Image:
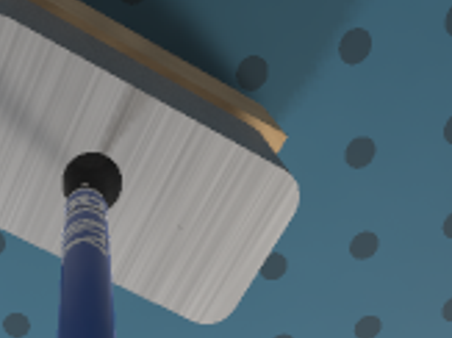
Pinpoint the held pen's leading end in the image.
(85, 184)

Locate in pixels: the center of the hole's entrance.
(92, 183)

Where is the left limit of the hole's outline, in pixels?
(61, 183)

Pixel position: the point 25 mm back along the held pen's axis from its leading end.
(85, 222)

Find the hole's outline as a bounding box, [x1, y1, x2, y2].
[61, 151, 122, 214]

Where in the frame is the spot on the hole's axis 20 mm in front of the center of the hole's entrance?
(93, 212)

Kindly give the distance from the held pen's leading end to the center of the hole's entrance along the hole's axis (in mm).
1.4

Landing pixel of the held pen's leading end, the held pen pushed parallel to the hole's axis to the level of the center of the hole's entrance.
(85, 182)

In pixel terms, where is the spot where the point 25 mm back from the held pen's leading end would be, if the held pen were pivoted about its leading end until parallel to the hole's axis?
(85, 221)

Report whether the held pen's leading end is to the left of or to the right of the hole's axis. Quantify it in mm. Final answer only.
1.5 mm left

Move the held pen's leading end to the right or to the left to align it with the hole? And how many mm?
1.5 mm right

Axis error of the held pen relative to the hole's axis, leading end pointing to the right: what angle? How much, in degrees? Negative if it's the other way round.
0
